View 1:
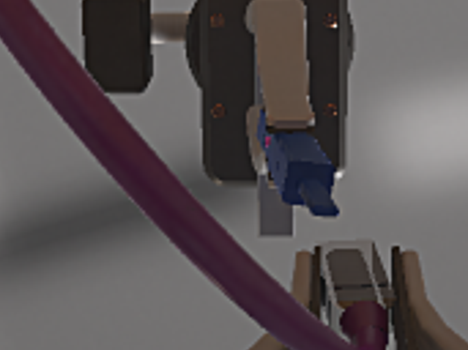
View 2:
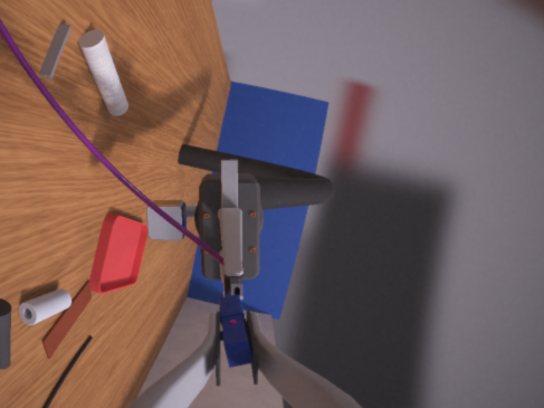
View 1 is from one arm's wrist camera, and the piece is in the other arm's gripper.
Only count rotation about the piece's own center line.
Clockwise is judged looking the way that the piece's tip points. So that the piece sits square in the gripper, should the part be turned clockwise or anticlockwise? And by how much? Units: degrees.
clockwise, 11°
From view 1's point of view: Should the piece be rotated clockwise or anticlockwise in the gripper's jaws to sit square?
anticlockwise
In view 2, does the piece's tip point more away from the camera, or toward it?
away
